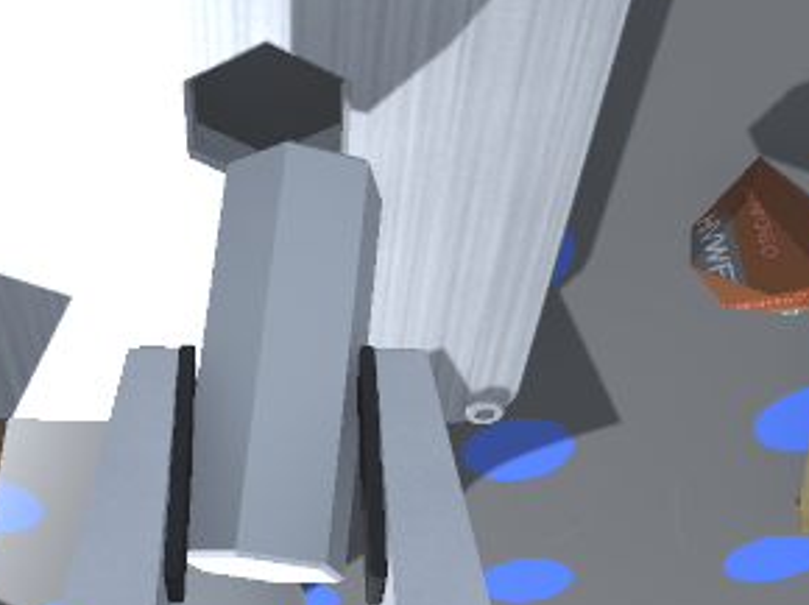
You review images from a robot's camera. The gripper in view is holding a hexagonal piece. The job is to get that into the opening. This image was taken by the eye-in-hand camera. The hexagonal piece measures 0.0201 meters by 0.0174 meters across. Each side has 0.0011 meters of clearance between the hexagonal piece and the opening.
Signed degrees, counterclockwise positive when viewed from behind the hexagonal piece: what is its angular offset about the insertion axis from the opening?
+13
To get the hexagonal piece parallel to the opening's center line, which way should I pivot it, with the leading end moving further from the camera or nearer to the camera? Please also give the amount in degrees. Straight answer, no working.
Further, 21°
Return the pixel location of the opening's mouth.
[267, 121]
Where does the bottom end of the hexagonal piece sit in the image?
[306, 178]
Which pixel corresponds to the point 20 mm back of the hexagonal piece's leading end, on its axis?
[288, 331]
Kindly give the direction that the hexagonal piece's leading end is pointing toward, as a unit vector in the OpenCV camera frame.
[0.12, -0.96, 0.25]
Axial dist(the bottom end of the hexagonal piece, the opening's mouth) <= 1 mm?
No
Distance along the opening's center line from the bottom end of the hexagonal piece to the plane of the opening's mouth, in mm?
11 mm
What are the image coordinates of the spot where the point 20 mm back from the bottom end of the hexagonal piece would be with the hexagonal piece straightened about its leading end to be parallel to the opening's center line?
[308, 299]
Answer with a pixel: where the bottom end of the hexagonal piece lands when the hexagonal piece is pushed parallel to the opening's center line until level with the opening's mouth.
[305, 120]
